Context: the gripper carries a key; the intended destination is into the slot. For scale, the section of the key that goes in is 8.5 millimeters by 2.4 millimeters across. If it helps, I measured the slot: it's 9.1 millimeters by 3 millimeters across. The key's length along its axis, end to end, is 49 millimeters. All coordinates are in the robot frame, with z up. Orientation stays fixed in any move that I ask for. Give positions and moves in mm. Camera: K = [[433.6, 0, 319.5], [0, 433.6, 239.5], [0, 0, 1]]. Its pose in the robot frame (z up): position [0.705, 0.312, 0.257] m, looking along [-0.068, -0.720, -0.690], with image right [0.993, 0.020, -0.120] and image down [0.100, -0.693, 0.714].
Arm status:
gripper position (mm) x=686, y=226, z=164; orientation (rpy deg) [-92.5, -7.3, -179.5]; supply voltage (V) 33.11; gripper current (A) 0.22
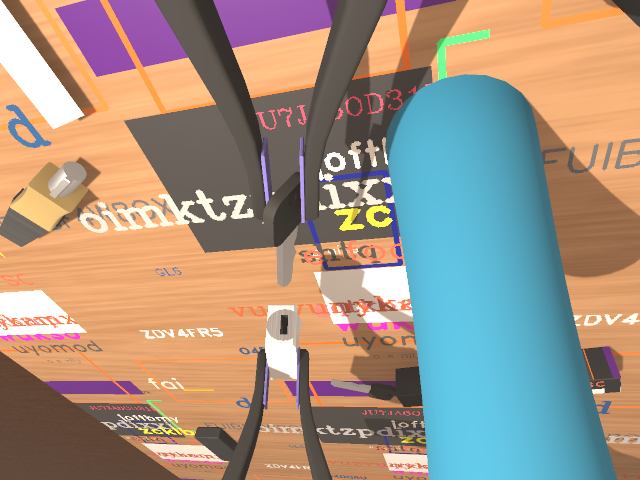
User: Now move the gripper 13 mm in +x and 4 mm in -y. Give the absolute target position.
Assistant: x=699, y=222, z=164
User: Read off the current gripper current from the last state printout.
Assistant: 0.22 A
